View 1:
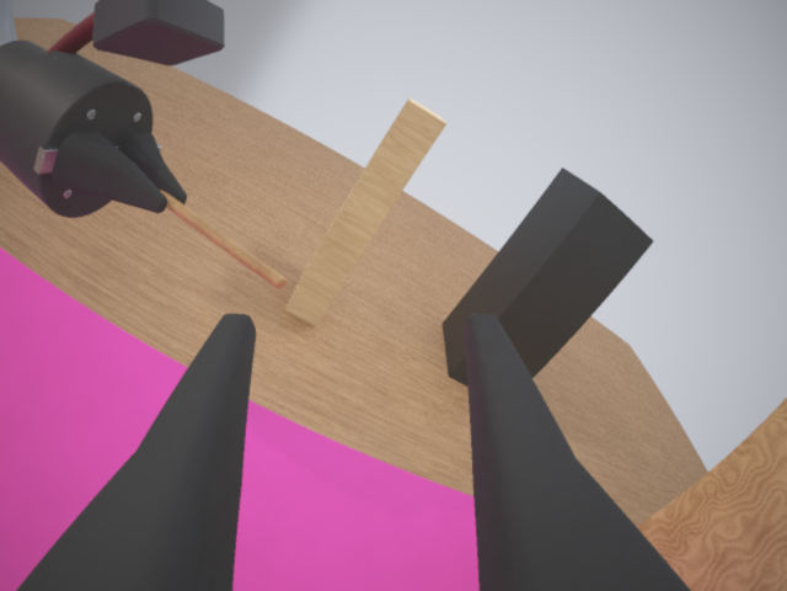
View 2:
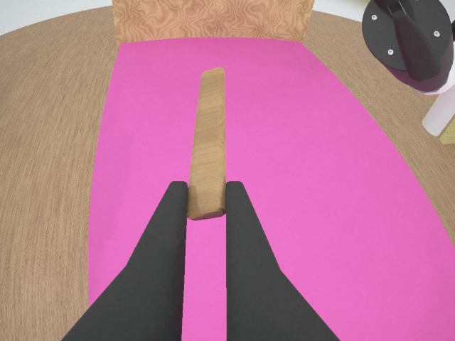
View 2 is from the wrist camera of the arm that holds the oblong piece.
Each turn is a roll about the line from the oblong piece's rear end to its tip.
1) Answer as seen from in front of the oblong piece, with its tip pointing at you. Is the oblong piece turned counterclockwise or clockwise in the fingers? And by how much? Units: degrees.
clockwise, 19 degrees
